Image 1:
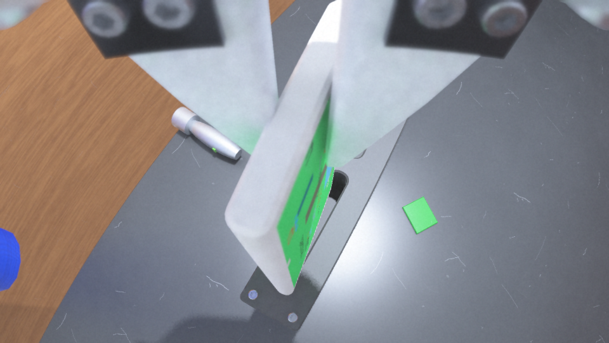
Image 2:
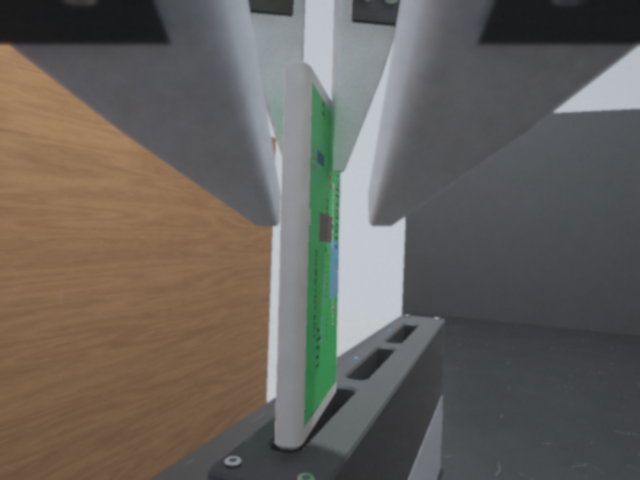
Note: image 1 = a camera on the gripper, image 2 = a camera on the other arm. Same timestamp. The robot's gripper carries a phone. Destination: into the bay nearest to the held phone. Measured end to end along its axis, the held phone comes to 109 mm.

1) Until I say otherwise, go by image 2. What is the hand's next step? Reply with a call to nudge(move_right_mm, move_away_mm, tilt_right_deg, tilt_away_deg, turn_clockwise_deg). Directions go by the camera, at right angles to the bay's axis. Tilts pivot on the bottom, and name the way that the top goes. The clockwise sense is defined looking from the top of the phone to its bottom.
nudge(2.9, 6.5, 1, -3, 9)
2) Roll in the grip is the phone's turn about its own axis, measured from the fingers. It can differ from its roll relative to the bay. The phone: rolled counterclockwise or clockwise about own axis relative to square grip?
clockwise
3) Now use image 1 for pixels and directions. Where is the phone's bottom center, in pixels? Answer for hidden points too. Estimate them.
(305, 235)
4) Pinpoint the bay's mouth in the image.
(313, 224)
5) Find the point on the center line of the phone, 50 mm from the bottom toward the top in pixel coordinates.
(305, 198)
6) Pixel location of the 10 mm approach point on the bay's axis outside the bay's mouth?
(313, 219)
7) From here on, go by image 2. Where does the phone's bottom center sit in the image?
(310, 415)
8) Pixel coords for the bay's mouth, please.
(318, 413)
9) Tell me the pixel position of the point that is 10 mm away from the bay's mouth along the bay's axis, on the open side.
(320, 384)
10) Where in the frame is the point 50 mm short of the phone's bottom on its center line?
(313, 266)
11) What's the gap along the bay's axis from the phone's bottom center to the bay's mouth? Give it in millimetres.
2 mm
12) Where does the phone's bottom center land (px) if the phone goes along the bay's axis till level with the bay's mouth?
(310, 420)
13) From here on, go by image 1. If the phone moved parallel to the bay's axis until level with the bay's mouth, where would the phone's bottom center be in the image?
(305, 236)
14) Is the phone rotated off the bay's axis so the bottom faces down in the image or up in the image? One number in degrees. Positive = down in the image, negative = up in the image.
+3.3
